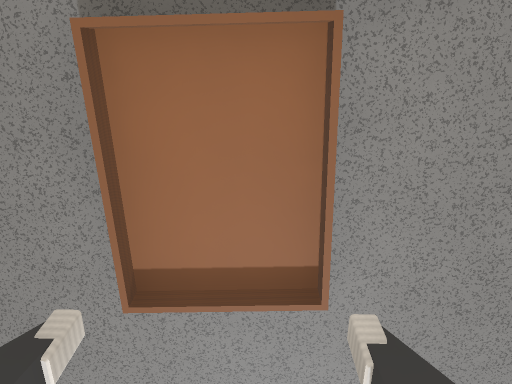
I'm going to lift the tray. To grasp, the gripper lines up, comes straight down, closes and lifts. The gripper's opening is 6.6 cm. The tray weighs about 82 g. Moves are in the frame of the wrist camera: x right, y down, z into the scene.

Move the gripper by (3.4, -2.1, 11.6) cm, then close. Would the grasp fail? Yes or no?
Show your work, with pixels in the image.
Open fingertips: (238, 213) and (358, 215)
Their height above the table: 0.9 cm
Way in: clear.
The fingers overlap it by 1.0 cm from their tips.
Width at the pads: 0.3 cm
Once gripped, the pads press on it head-on.
Weight: about 82 g
Center of mass: (219, 175), 6.2 cm horizontally from the middle of where it's gripped
The pads can hold that.
Answer: No

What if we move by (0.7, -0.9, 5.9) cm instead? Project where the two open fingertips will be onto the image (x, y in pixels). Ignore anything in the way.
(167, 250) and (331, 253)

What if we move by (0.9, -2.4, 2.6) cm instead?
(148, 220) and (356, 223)

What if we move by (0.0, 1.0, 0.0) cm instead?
(83, 360) and (347, 365)

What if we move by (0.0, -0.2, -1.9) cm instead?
(42, 341) and (370, 347)

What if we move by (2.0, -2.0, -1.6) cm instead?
(147, 252) and (464, 257)
